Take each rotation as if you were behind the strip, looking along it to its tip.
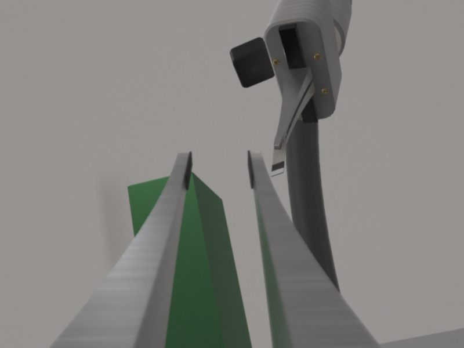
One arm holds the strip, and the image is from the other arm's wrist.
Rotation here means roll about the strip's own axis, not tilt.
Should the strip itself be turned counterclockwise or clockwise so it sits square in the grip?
Counterclockwise

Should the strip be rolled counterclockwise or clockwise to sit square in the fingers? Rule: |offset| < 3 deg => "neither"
Counterclockwise
